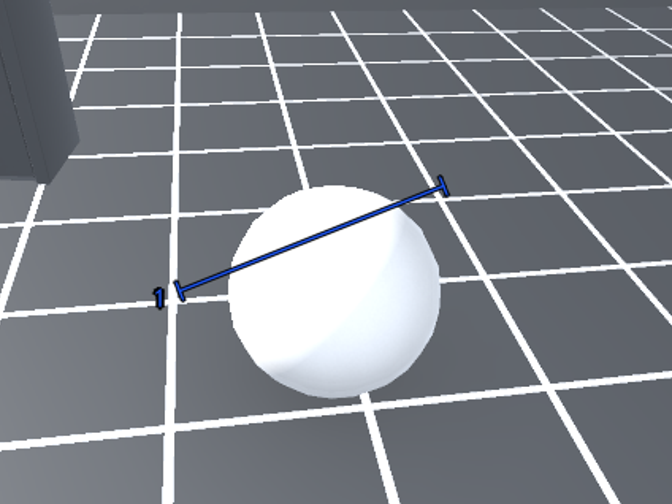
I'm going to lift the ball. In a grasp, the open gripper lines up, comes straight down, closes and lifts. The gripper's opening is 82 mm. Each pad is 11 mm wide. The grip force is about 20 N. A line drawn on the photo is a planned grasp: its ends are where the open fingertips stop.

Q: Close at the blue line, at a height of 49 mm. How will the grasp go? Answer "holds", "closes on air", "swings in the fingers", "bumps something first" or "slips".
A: slips
